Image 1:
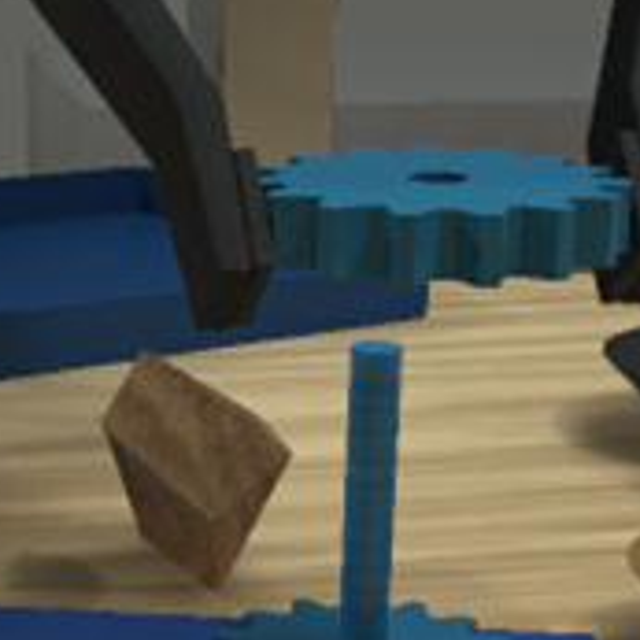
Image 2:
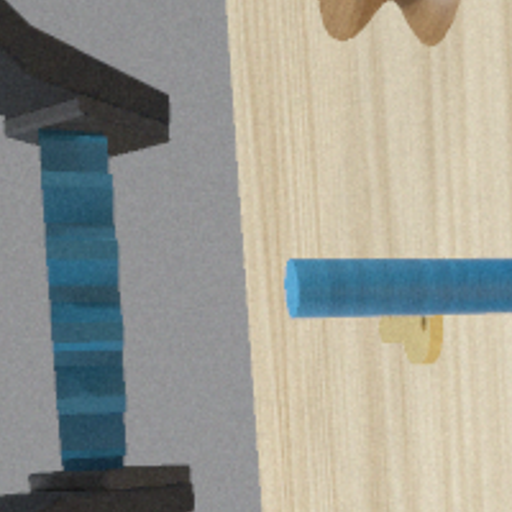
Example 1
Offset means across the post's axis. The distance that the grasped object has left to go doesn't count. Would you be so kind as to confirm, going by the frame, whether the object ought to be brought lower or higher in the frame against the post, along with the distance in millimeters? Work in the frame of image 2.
Higher, 2 mm
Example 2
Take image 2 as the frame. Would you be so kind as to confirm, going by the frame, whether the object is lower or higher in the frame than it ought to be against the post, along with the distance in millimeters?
Lower, 2 mm
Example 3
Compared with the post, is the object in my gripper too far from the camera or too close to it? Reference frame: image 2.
It's too far from the camera.
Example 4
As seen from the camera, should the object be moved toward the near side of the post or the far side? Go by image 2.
near
